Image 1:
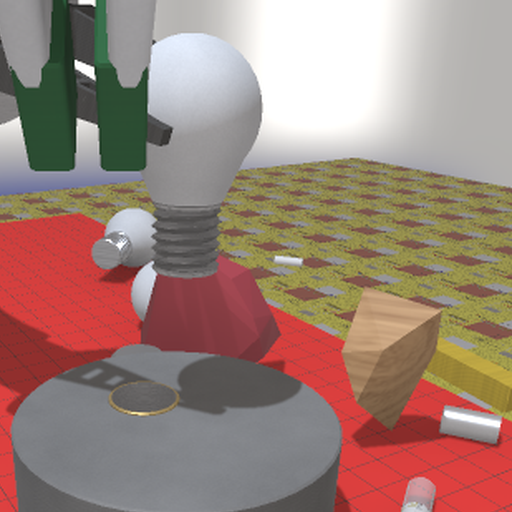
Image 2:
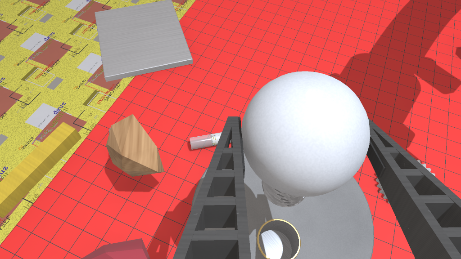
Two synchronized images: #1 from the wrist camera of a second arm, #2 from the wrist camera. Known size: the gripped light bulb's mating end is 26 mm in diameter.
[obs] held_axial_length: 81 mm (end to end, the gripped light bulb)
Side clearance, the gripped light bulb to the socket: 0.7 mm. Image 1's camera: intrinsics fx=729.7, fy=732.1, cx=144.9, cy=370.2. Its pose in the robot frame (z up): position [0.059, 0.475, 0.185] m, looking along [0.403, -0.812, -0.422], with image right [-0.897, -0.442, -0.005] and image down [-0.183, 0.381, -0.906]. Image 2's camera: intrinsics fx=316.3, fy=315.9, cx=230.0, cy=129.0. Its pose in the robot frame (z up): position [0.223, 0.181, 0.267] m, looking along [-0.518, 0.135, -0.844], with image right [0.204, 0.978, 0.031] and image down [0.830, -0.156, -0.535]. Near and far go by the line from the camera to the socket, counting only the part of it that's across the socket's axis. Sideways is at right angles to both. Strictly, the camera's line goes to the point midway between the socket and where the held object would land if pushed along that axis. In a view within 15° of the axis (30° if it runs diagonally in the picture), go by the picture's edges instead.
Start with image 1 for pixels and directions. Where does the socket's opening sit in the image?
(144, 396)
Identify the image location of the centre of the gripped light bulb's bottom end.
(184, 269)
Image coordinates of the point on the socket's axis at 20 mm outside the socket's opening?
(143, 352)
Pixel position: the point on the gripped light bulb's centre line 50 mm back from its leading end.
(189, 131)
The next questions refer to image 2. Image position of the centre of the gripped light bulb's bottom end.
(284, 185)
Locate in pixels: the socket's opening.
(279, 240)
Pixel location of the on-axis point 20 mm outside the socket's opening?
(284, 232)
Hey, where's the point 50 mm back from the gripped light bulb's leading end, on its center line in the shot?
(300, 141)
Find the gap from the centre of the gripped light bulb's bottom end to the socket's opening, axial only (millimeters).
56.9 mm
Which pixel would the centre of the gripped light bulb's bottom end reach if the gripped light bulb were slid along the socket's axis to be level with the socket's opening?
(270, 216)
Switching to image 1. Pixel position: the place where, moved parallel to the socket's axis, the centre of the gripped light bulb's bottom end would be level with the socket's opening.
(182, 403)
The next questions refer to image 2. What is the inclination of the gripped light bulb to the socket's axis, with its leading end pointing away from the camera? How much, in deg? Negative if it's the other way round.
2
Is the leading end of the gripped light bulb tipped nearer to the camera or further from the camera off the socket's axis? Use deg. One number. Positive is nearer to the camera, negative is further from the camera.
-2
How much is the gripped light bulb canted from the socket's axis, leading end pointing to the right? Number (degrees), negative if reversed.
2
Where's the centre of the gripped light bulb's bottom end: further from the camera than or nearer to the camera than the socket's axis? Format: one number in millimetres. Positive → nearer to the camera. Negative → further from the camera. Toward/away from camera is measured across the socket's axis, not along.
-11.2
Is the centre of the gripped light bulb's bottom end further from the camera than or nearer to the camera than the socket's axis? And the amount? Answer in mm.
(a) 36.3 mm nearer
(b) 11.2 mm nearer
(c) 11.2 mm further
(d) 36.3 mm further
c
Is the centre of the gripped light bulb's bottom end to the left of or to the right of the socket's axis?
Left
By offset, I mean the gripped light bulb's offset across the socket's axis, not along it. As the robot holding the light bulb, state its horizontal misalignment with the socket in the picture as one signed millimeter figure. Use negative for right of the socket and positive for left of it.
+12.8 mm
